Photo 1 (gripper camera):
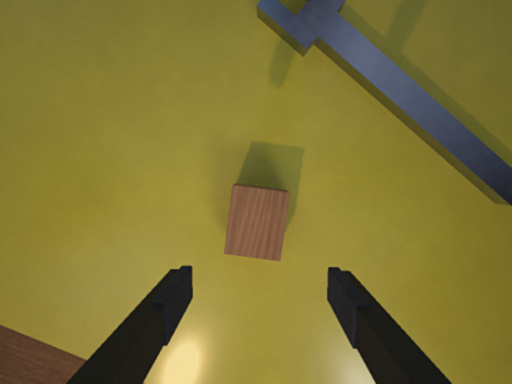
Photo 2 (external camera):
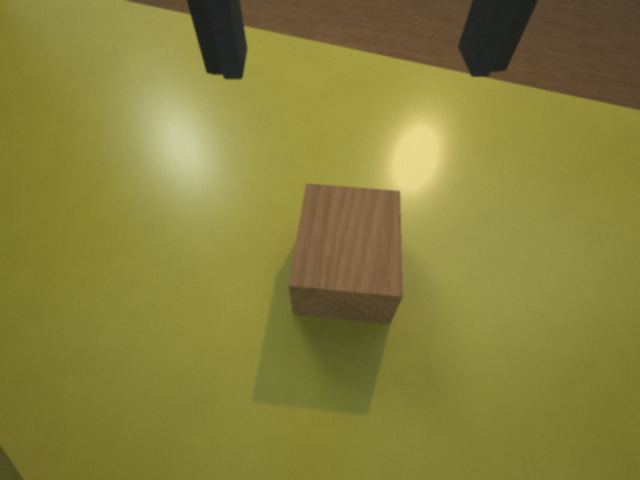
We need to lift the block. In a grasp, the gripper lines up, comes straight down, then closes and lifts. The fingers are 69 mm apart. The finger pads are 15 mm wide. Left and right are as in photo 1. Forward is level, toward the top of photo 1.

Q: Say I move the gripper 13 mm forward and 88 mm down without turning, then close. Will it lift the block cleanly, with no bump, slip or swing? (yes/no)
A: yes

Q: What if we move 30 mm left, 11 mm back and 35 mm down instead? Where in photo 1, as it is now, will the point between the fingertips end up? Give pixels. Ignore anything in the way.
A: (215, 272)

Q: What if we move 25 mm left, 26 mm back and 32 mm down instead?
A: (222, 296)

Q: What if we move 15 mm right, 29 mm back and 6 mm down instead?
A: (287, 327)

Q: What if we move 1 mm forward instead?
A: (259, 280)
